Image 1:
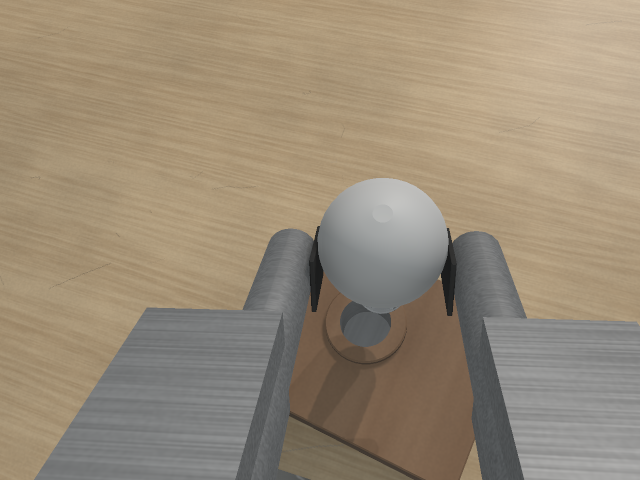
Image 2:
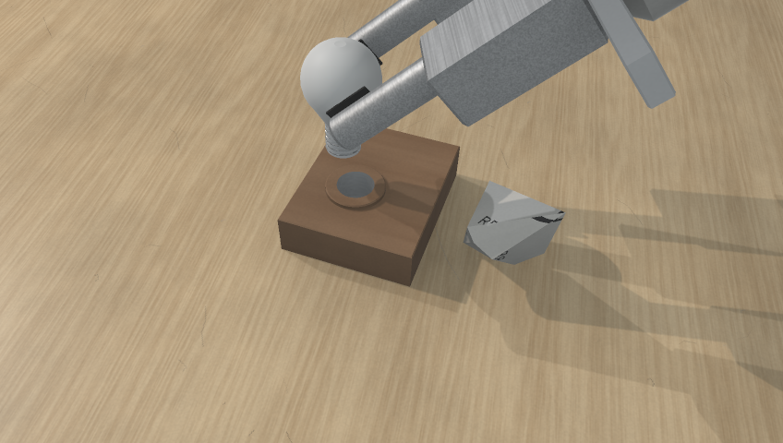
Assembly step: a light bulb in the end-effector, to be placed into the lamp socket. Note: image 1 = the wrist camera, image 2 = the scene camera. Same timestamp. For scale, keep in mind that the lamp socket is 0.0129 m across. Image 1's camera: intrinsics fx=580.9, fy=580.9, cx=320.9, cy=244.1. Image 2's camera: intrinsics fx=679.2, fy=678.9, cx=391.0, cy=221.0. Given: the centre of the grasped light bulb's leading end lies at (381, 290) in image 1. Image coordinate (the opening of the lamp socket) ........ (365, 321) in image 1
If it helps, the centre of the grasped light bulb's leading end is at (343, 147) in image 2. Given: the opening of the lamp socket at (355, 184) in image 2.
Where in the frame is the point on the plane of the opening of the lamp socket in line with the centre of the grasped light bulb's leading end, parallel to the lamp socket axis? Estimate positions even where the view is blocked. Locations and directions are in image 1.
(382, 308)
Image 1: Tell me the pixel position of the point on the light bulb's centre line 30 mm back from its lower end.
(382, 235)
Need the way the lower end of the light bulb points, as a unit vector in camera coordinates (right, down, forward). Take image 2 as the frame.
[-0.03, 0.69, 0.72]
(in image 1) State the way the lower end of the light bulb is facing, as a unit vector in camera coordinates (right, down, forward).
[0.09, 0.41, 0.91]
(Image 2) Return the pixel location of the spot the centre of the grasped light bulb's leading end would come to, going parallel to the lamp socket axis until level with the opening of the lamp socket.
(344, 176)
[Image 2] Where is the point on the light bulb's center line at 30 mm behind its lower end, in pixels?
(341, 70)
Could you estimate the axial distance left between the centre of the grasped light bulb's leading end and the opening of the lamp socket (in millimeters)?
13 mm
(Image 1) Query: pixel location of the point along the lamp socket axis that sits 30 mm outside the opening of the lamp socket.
(359, 279)
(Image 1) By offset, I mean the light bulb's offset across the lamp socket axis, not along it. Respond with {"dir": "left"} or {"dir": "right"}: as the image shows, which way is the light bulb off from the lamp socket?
{"dir": "right"}
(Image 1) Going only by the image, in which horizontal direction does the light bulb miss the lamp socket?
Rightward
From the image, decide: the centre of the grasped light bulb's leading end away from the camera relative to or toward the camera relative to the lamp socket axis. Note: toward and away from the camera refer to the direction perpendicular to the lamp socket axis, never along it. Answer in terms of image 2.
away
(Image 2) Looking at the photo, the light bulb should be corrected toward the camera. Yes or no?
Yes
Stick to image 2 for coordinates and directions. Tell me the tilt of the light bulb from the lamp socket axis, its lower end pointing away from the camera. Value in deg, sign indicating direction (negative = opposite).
-1
